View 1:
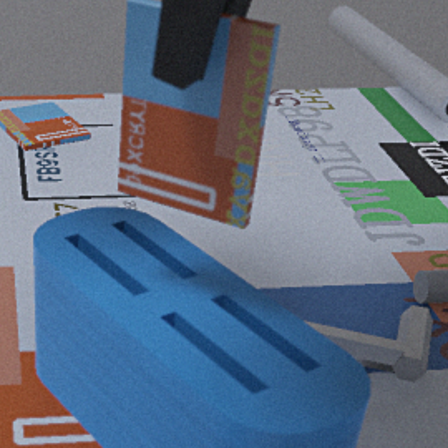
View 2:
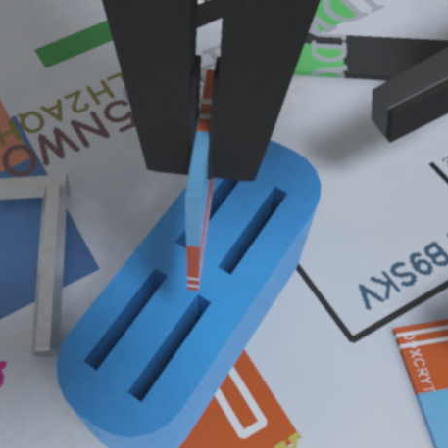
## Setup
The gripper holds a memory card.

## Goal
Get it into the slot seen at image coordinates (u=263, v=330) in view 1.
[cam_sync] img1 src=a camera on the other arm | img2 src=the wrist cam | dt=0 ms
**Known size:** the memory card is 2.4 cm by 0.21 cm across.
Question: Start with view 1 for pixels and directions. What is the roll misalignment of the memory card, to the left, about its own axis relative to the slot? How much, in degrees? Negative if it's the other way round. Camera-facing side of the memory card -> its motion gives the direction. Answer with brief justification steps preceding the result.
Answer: Across its lower end, its midline runs from (120, 189) to (246, 227)
Matched to the slot, that would run from (141, 180) to (226, 238)
So it's rolled about 26° to the right
Answer: -26
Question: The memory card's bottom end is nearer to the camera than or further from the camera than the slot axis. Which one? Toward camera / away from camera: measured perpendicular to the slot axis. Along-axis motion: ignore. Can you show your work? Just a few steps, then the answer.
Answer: View 1: lower end at (181, 207), slot at (263, 330)
View 2: lower end at (201, 234), slot at (212, 205)
Let g be the gap along the axis, d the offset away from view 1's camera, and s the offset to the right in view 1
s ≈ -16.5 mm
In view 1 it looks 18.4 mm out along the axis: 0.83 g + 0.56 d + 0.04 s = 18.4
In view 2 it looks -1.9 mm across the axis (right is positive): -0.96 d - 0.28 s = -1.9
Solving: g = 18.4 mm, d = 6.8 mm
Answer: further
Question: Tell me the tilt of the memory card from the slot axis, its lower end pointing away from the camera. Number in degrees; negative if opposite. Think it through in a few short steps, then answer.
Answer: If it were straight, the memory card would be seen about 63° from end-on
It's seen about 63° from end-on
Its back end leans 63 - 63 = 0°
Answer: 0
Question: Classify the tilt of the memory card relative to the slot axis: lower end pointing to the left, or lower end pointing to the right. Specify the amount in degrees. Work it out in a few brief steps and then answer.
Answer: Lower end at (181, 207)
20 mm back along its center line: (193, 91)
If it were straight, that would be at (192, 91)
The difference has a component of 1.1 px to the right
At about 6.45 px/mm, that's 1.1 / 6.45 = 0.2 mm
Its back end leans asin(0.2 / 20) = 1° that way, so its lower end points to the left
Answer: left, 1°
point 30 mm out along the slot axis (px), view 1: (291, 169)
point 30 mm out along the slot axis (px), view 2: (214, 123)
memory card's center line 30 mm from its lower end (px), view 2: (203, 136)
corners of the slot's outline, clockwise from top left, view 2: (234, 165), (246, 171), (187, 249), (175, 242)
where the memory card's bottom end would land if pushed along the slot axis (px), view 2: (200, 274)
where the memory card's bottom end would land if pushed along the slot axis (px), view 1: (172, 299)
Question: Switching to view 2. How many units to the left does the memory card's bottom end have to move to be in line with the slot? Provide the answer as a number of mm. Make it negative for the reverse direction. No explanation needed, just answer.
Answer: -2.1
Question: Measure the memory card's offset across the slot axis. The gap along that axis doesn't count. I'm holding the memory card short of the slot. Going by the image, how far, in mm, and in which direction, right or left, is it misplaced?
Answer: 2.1 mm, left
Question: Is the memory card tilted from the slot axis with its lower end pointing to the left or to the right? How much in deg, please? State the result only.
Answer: 0°
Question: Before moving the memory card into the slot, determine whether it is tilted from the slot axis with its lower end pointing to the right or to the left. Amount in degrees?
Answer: 0°
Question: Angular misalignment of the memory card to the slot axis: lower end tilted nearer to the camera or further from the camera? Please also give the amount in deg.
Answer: nearer, 1°
